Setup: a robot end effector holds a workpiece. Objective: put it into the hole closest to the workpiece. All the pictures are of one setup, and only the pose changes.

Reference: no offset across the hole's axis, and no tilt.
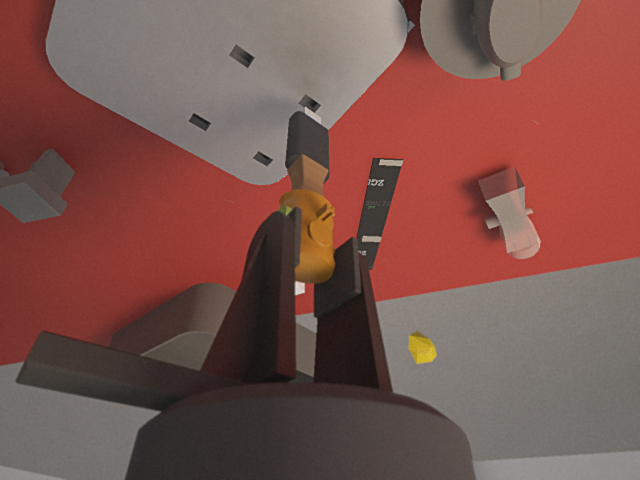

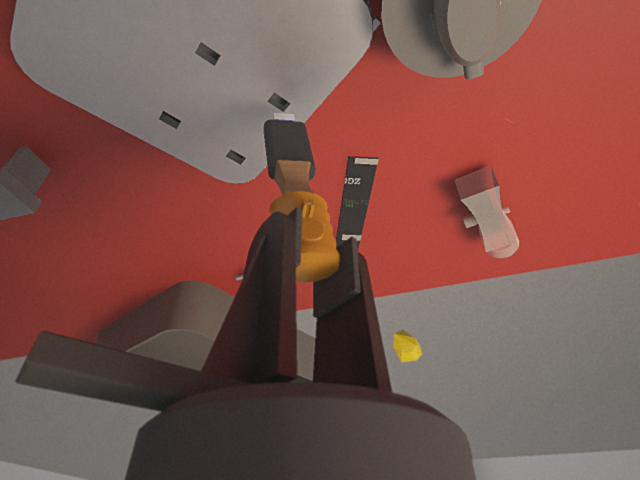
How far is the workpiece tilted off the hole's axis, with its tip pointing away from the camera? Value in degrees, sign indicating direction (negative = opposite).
3

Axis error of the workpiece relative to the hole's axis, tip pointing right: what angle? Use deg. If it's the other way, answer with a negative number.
-9

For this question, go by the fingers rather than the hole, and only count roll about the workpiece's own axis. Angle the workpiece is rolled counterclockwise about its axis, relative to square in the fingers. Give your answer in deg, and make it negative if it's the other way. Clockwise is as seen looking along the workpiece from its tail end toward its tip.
28

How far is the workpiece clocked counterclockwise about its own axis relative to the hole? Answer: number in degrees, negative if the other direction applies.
28
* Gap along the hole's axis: 11.3 mm

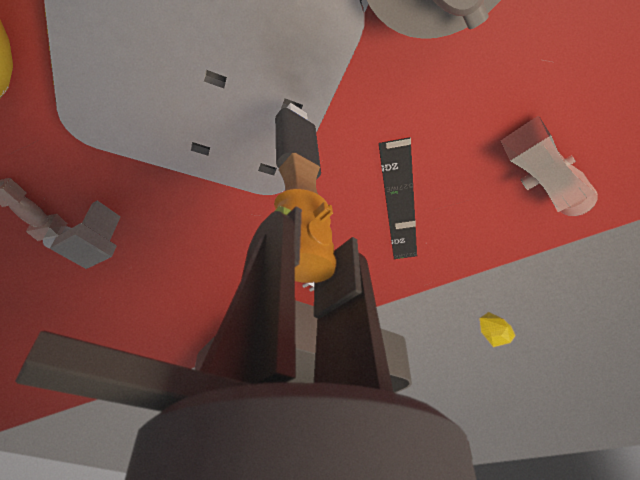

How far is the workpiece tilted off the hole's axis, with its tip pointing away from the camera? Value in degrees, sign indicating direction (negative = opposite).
-1

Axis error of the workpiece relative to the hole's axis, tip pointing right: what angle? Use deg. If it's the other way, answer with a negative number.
-5

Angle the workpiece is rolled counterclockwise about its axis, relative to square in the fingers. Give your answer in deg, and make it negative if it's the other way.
0

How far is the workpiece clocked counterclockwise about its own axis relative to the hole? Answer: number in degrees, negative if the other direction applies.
-16
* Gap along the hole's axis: 10.7 mm

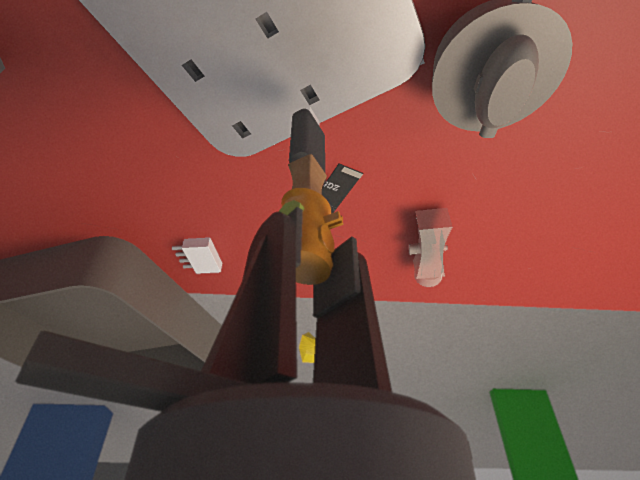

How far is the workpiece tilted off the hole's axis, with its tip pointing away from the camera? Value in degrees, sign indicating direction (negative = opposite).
0

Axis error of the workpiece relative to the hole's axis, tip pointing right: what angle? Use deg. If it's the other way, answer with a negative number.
0

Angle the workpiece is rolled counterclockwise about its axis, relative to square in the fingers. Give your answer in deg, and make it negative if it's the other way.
-23

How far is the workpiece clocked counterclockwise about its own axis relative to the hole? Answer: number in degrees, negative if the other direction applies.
0
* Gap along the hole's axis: 18.4 mm

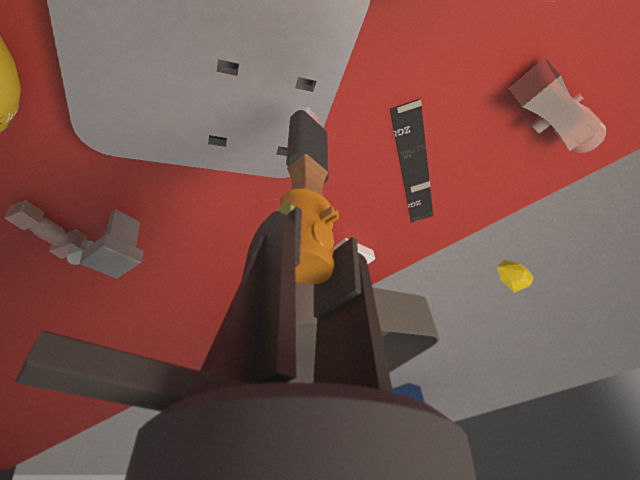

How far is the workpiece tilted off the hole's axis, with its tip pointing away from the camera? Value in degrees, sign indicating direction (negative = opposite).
4

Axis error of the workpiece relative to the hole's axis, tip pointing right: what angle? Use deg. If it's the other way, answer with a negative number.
7

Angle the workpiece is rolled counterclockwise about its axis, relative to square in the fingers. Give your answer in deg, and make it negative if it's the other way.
-9

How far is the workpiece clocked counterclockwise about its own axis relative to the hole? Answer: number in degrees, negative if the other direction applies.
-30
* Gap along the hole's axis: 19.0 mm
